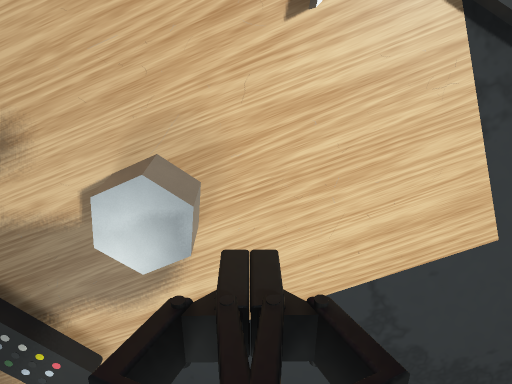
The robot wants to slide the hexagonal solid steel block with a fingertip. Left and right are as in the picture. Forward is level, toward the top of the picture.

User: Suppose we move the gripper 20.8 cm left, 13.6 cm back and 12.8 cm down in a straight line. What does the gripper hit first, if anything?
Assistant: The remote
